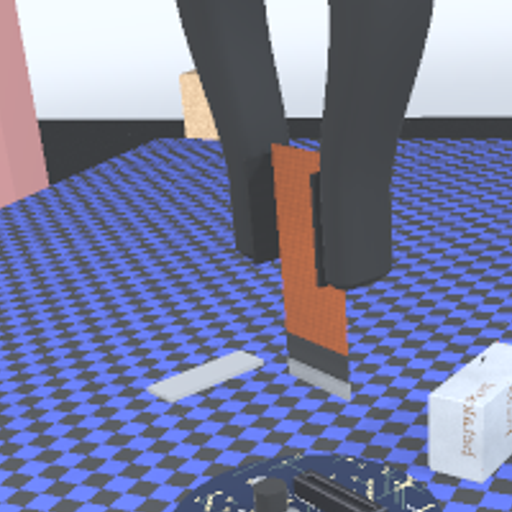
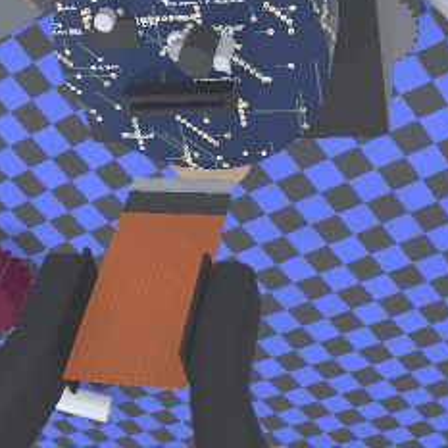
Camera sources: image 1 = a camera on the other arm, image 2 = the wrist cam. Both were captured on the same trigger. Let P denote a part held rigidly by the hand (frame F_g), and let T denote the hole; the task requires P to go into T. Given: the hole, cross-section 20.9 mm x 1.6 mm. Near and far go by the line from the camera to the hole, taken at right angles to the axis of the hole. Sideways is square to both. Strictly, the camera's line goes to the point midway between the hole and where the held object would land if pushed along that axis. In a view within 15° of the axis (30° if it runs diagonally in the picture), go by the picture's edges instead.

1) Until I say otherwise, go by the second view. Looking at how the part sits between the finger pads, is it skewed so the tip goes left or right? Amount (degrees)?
0°
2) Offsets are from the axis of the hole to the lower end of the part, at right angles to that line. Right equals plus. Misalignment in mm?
6.3 mm
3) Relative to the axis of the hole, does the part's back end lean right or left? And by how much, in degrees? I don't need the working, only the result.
0°
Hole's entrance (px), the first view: [338, 491]
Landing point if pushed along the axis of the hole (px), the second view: [206, 111]
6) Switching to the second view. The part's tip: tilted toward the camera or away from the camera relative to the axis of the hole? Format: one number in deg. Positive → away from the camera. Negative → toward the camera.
0
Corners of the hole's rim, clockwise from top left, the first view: [304, 476], [310, 473], [374, 507], [369, 509]
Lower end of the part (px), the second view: [184, 179]
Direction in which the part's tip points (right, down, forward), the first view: [0.10, 0.87, 0.48]
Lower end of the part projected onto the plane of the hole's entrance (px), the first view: [325, 478]
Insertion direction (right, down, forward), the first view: [0.10, 0.87, 0.48]
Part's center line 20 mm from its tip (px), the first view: [313, 297]
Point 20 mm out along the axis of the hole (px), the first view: [333, 408]
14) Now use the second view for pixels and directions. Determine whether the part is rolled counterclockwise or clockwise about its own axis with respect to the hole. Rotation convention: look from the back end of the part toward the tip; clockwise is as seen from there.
Clockwise
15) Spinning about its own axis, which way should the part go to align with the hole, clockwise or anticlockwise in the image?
It should go anticlockwise.
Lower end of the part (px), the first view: [319, 386]
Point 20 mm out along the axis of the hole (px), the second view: [154, 165]
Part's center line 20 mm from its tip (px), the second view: [161, 252]
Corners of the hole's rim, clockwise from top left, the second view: [130, 103], [223, 101], [225, 107], [132, 109]
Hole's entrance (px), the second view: [177, 105]
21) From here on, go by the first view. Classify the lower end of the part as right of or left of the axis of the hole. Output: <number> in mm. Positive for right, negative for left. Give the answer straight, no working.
-2.8
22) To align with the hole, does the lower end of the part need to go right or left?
Right
